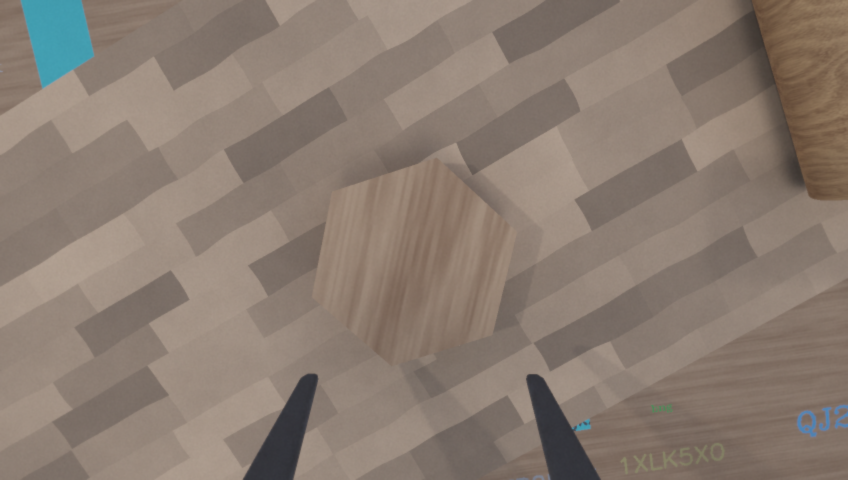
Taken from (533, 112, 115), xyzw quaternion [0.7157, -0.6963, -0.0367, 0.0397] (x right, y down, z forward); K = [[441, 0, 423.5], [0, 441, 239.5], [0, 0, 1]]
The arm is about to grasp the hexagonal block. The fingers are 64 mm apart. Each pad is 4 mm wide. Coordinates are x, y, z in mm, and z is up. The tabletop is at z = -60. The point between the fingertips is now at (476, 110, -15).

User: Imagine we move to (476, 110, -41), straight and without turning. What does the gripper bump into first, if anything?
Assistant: Nothing
